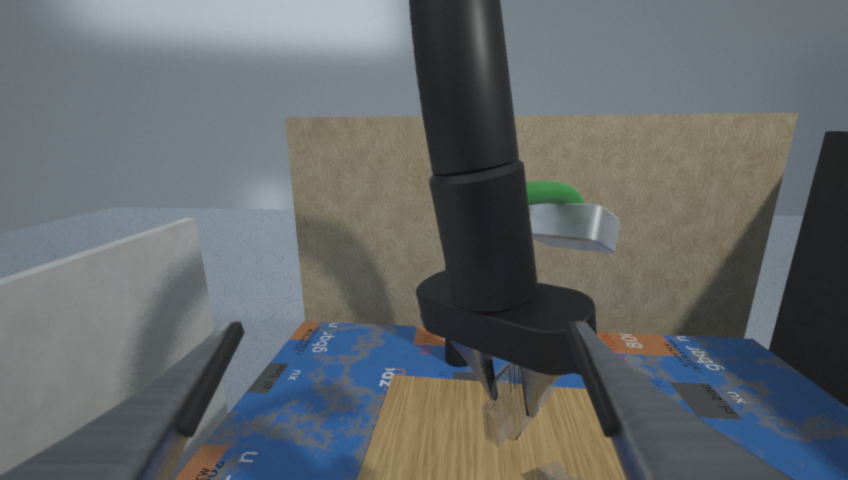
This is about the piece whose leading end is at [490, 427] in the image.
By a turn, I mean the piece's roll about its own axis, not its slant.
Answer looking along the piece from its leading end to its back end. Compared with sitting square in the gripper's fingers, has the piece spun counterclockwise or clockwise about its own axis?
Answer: clockwise
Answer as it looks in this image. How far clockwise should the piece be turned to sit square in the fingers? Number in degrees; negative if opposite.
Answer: -5
